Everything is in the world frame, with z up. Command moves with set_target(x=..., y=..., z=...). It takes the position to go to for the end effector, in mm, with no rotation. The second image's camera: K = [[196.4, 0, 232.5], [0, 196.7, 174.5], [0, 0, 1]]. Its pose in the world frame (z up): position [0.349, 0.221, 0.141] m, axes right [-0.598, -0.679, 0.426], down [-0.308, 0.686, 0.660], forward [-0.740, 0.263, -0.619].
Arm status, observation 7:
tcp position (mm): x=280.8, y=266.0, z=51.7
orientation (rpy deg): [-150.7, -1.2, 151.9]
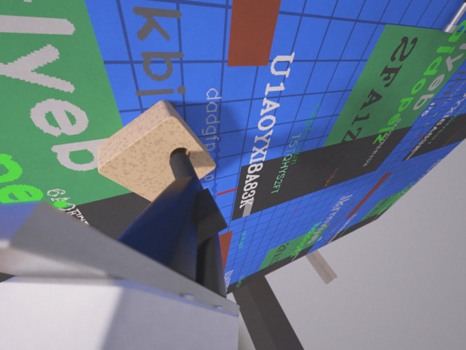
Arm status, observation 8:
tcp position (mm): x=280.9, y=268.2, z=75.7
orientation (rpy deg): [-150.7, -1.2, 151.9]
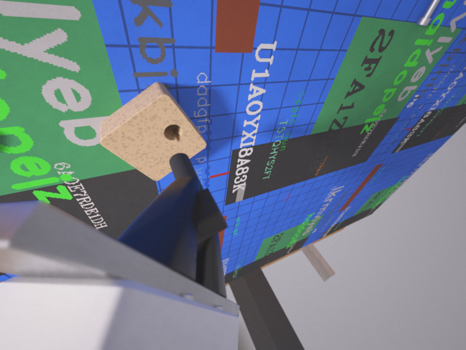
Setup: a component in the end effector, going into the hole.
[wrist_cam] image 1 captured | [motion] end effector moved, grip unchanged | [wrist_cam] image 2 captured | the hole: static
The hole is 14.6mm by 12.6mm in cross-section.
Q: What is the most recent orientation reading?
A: [-150.7, -1.2, 151.9]
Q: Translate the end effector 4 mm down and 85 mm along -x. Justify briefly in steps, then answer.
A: Now at x=280.9, y=268.2, z=75.7
Move by x=-85.0, y=0.0, z=-4.0
x: 280.9 - 85.0 = 195.9
y: 268.2 + 0.0 = 268.2
z: 75.7 - 4.0 = 71.7
Final answer: set_target(x=195.9, y=268.2, z=71.7)
